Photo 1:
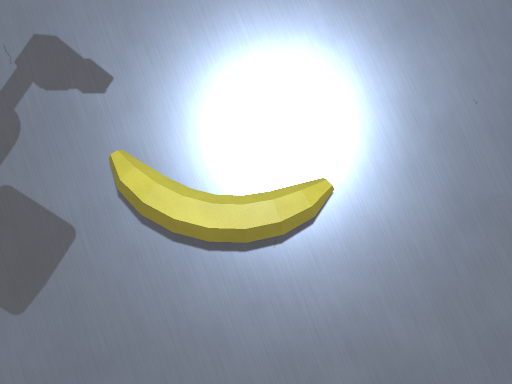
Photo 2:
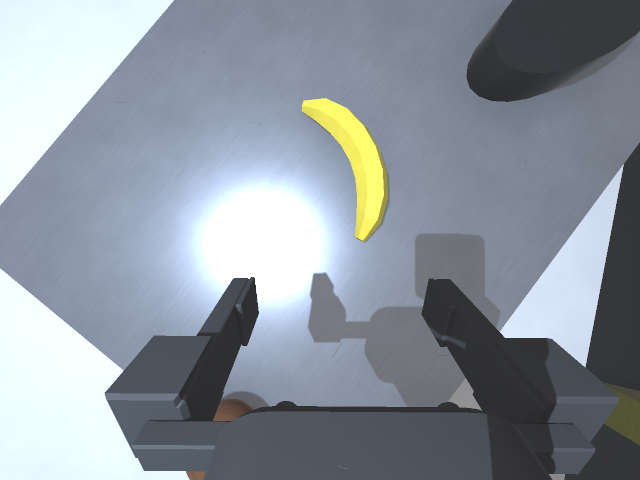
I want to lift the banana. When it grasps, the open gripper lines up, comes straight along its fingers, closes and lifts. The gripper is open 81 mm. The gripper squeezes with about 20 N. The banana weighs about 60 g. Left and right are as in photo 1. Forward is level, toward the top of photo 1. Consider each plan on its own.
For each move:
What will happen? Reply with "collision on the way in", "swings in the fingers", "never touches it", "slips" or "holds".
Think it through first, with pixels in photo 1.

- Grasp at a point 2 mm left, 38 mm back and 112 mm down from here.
Open fingertips: (59, 207) and (128, 104)
Their height above the table: -3 mm
Way in: a finger hits the table at (113, 91).
Answer: collision on the way in

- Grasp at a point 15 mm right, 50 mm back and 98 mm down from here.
Open fingertips: (77, 223) and (148, 114)
Their height above the table: 11 mm
Way in: clear.
The fingers overlap it by 3 mm from their tips.
They meet a corner or a slope.
That's too steep for friction to hold.
Answer: slips
